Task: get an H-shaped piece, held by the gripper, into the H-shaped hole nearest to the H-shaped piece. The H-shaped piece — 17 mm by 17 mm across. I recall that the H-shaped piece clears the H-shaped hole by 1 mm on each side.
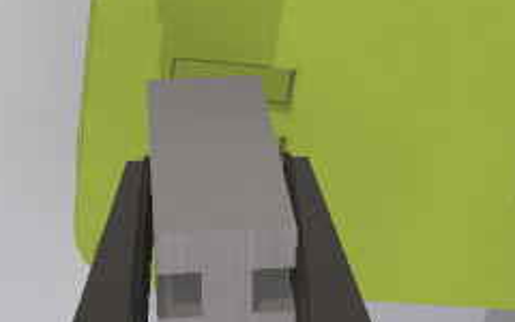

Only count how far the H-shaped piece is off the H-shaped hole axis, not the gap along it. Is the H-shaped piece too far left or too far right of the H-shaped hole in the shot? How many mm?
Left, 4.0 mm
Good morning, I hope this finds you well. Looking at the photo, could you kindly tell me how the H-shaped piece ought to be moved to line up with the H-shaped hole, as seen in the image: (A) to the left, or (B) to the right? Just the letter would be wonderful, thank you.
B
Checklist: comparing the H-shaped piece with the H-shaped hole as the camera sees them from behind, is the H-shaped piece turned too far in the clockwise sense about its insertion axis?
No
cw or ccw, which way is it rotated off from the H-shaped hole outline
ccw
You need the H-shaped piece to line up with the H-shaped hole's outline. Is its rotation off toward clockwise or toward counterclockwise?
It's off toward counterclockwise.
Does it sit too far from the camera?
No.
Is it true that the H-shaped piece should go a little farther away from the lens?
Yes
